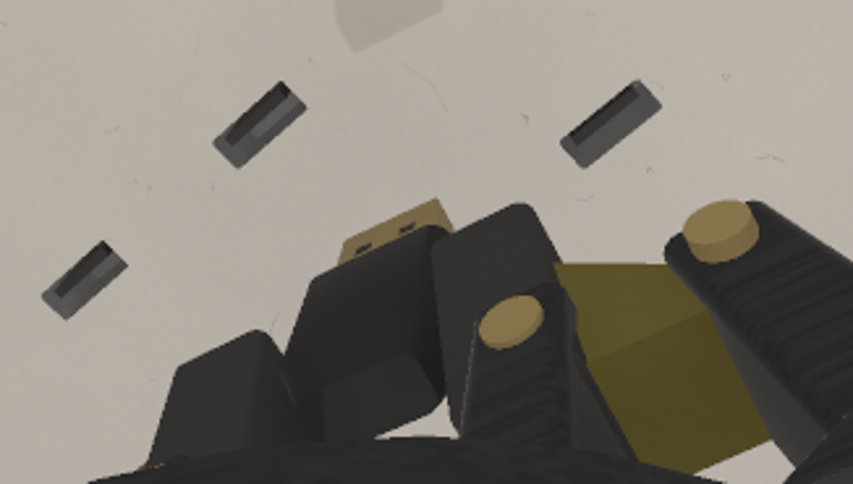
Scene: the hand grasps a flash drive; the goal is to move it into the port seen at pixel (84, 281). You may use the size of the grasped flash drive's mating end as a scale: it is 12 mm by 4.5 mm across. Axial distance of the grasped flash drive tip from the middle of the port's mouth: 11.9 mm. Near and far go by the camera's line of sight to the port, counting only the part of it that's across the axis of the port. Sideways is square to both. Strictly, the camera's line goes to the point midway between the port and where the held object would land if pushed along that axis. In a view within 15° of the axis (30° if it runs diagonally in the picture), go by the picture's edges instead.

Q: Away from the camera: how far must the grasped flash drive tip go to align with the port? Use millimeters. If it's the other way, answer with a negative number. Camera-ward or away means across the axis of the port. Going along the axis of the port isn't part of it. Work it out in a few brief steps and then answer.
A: Leading end at (399, 235), port at (84, 281)
Gap along the axis ≈ 11.9 mm
Pushed straight in, it lands at (405, 194)
Its miss has a component of 221.2 px closer to the camera
Scale that way ≈ 7.14 px/mm
Offset = 221.2 / 7.14 = 31.0 mm
Answer: +31.0
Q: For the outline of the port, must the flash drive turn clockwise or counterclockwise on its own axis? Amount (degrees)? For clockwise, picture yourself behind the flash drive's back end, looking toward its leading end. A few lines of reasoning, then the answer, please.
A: Across its leading end, its midline runs from (352, 256) to (446, 213)
Matched to the port, that would run from (360, 266) to (438, 202)
So it's rolled about 14° clockwise
Answer: 14 deg counterclockwise
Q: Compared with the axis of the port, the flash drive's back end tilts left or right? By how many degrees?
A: 1 deg left
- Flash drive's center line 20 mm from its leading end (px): (382, 321)
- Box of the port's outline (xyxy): [39, 239, 129, 321]
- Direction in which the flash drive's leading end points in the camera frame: [0.08, -0.21, 0.97]
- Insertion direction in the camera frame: [0.07, -0.23, 0.97]
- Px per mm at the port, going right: 7.7
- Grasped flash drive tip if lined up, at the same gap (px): (46, 328)
